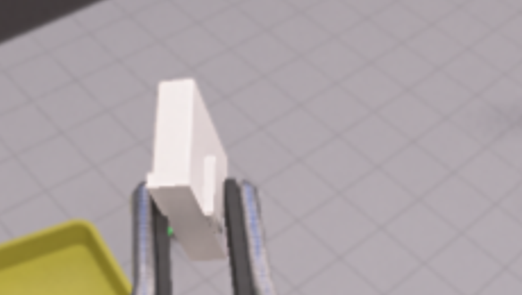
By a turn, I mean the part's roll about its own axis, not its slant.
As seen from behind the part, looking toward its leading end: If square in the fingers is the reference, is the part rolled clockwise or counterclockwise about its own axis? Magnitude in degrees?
16.8° counterclockwise

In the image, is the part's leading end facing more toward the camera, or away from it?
away
